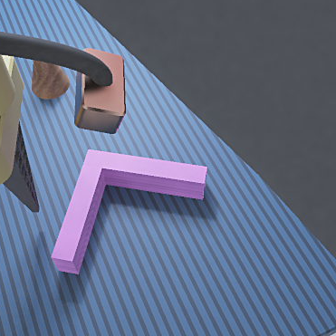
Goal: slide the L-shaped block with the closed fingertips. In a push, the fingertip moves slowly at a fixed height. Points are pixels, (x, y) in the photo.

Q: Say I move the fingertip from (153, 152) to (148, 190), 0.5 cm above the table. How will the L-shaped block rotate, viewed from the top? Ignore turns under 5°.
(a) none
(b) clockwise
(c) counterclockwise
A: b
